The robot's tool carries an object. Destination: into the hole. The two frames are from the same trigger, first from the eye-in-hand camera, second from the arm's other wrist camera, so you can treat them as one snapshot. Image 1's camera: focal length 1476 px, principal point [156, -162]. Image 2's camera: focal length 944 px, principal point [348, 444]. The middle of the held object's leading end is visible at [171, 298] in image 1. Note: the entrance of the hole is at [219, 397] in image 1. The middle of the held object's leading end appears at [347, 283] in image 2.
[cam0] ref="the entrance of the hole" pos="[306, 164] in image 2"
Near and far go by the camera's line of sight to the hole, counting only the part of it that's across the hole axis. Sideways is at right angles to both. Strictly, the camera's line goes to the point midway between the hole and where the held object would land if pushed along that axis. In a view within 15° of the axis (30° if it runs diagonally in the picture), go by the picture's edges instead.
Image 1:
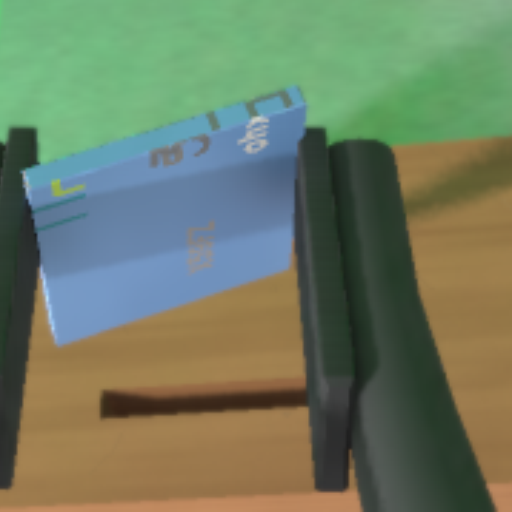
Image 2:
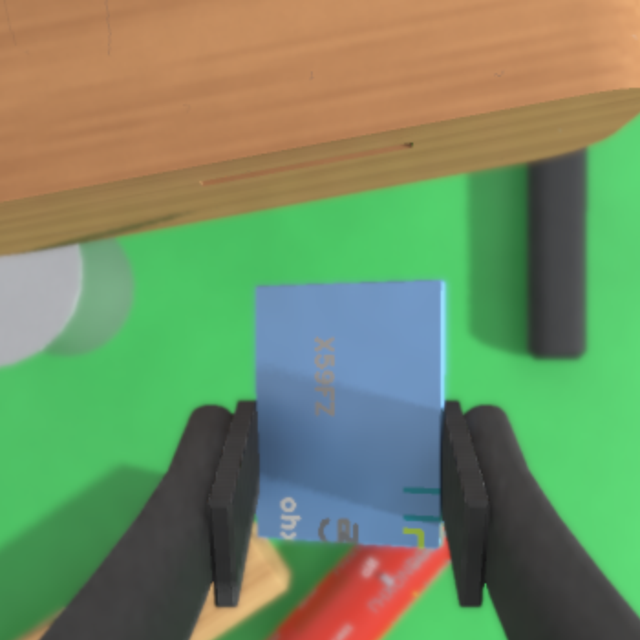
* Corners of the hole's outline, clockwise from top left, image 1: [101, 389], [339, 374], [341, 404], [99, 419]
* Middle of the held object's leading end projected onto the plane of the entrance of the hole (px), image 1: [196, 355]
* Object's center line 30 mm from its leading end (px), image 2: [347, 526]
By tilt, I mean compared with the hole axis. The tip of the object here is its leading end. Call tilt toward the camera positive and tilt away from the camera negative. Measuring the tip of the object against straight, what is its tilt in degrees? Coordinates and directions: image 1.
-5°
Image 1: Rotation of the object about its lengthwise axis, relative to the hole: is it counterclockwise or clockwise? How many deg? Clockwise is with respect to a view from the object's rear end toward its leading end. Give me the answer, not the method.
Counterclockwise, 20°
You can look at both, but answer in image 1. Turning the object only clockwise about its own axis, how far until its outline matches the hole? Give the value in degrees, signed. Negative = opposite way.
20
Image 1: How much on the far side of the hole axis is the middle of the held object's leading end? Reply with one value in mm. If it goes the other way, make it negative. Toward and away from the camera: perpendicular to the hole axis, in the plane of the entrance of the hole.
5.1
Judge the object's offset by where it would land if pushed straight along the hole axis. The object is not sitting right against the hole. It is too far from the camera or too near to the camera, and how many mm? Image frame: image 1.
Too far from the camera, by 5.1 mm.
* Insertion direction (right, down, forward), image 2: [-0.18, -0.98, -0.10]
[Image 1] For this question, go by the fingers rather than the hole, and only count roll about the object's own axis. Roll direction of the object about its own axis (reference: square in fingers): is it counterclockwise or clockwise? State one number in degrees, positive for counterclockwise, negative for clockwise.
20
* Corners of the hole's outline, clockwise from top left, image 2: [199, 181], [413, 142], [411, 147], [203, 186]
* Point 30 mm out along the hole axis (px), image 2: [352, 418]
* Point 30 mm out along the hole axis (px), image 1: [162, 265]
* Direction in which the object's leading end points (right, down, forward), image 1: [0.02, 0.65, 0.76]
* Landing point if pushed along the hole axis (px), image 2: [327, 168]
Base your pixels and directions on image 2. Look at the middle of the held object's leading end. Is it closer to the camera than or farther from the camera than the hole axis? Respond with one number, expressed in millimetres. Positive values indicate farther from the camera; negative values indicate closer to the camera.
4.5
